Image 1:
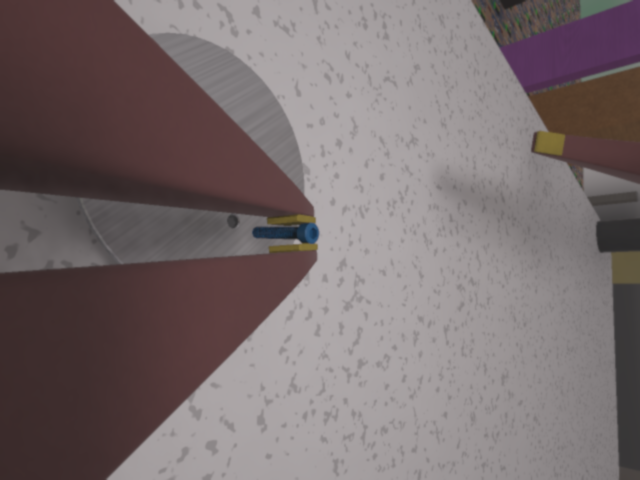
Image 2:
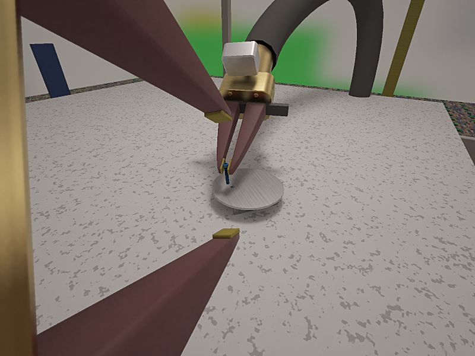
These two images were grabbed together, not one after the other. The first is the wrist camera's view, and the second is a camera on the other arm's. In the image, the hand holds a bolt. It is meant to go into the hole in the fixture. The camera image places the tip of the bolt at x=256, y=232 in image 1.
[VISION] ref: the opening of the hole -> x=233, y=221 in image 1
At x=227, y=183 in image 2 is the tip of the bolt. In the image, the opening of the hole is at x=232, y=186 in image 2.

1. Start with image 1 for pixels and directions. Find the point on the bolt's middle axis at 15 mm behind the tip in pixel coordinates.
x=288, y=233

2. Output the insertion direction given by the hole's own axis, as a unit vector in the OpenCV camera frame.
[-0.75, 0.07, 0.66]

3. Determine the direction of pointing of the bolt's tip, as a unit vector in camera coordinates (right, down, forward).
[-0.75, -0.02, 0.67]

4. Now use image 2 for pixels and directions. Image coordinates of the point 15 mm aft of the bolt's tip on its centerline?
x=226, y=172

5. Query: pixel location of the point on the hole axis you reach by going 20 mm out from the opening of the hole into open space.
x=232, y=171

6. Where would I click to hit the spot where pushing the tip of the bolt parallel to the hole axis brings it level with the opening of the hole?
x=227, y=188

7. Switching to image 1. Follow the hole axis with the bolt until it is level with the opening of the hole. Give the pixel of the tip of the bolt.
x=244, y=234

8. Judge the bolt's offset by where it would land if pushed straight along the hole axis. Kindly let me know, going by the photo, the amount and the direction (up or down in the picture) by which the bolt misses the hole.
Down, 4.7 mm

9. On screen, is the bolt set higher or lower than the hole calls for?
lower

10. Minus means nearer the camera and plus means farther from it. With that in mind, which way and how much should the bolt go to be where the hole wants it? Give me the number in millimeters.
-3.7 mm

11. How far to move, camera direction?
3.7 mm toward the camera.

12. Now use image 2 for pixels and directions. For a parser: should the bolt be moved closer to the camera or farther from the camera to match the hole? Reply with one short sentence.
It should be moved farther from the camera.

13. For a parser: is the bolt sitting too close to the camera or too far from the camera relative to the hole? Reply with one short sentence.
It is too close to the camera.
